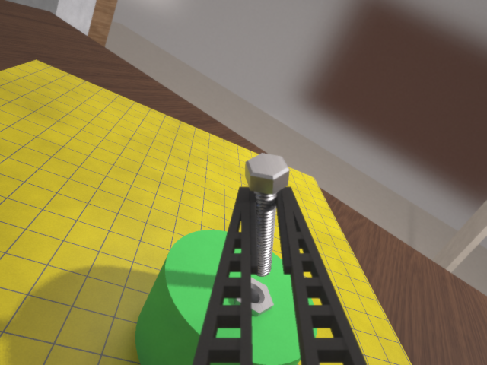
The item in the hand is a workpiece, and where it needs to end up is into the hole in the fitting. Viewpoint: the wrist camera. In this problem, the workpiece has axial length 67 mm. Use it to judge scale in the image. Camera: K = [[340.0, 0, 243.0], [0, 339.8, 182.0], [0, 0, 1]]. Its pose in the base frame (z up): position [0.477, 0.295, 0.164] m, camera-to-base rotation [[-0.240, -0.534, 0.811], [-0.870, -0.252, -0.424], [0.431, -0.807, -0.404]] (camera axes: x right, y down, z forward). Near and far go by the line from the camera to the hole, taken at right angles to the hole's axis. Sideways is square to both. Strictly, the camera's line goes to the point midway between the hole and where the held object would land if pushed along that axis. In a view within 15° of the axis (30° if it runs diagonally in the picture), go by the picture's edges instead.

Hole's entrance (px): (252, 292)
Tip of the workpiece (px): (261, 269)
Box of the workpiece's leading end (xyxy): [252, 261, 270, 277]
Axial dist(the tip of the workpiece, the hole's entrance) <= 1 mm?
No
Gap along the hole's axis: 11.0 mm
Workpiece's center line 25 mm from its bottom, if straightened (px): (284, 233)
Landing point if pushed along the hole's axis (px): (252, 284)
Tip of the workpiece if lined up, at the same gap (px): (262, 277)
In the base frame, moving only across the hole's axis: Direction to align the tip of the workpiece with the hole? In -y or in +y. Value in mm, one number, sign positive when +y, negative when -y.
+1.5
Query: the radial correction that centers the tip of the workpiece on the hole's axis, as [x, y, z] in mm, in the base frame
[-6.0, 1.5, 0.0]
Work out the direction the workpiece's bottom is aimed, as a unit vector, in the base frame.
[0.09, -0.46, -0.88]
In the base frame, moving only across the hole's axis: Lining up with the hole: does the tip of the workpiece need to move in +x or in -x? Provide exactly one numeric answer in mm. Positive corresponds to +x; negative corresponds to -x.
-6.0
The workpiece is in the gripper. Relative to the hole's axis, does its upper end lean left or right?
Left
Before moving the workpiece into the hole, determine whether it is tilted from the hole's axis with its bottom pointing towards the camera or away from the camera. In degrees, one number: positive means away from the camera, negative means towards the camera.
+23
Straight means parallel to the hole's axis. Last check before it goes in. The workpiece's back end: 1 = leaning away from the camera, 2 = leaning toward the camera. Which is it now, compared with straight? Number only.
2
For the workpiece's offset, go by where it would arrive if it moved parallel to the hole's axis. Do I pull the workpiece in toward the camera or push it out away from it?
Pull it in toward the camera, 5.6 mm.
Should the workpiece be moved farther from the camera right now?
No
